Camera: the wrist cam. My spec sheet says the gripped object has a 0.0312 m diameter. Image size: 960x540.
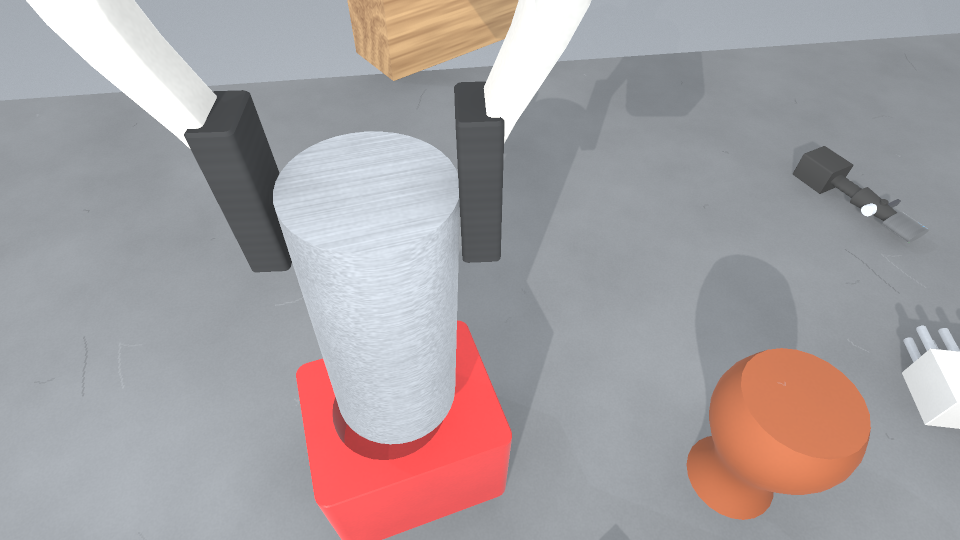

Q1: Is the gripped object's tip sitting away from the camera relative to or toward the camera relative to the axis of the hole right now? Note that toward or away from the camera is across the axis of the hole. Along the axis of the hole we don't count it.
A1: toward
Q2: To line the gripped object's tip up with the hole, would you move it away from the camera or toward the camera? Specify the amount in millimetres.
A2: 1.4 mm away
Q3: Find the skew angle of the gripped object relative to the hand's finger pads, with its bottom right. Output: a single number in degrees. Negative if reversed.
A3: -3
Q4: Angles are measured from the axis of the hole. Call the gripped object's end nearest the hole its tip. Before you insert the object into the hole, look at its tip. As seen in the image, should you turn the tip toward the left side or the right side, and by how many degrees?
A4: The right side, 2 degrees
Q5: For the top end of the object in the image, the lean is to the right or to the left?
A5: right
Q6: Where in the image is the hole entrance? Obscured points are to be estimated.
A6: (389, 404)
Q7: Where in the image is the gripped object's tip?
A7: (396, 388)
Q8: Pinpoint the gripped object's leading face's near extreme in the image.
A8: (410, 441)
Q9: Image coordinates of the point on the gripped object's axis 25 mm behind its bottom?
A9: (389, 335)
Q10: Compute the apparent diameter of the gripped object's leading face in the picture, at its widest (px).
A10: 119
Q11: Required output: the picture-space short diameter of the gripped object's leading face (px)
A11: 103
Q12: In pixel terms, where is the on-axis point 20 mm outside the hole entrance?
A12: (380, 367)
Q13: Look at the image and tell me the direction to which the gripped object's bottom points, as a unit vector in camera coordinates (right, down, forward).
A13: [-0.05, 0.66, 0.75]
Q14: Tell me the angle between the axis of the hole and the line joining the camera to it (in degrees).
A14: 28
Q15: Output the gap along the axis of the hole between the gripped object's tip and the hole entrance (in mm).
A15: 10.2
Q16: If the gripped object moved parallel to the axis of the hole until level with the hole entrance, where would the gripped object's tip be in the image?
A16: (400, 405)
